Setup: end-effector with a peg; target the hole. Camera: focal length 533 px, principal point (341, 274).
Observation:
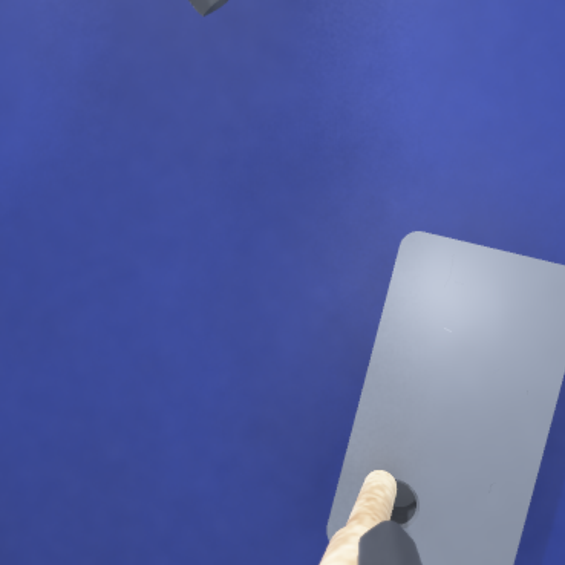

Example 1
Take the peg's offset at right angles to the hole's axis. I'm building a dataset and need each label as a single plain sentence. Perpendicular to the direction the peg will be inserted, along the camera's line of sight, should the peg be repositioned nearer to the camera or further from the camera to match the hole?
It should be repositioned further from the camera.
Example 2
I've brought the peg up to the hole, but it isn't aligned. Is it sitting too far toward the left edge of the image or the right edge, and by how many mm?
The left edge, 4.0 mm
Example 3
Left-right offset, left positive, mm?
4.0 mm
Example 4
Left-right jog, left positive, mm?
-4.0 mm
